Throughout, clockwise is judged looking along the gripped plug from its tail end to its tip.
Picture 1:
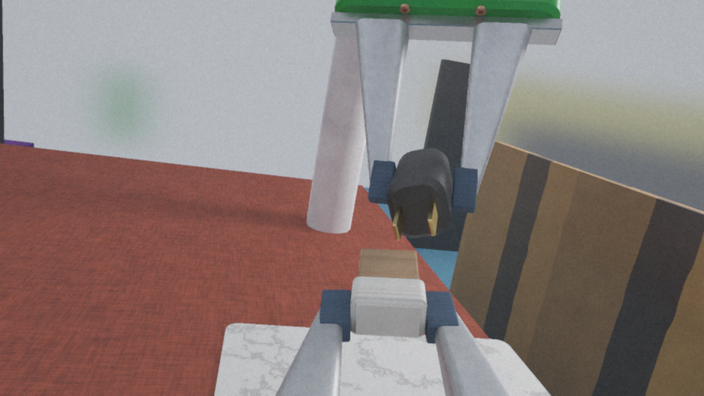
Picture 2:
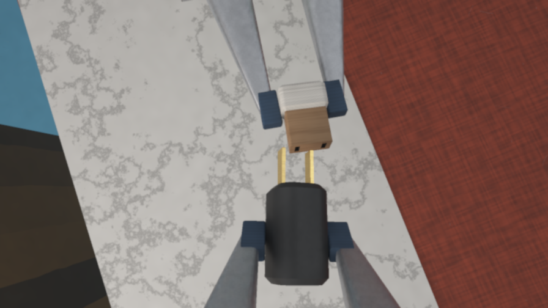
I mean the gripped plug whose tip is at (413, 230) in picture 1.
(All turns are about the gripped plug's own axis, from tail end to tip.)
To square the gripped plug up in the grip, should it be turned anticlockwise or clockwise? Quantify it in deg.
16° anticlockwise
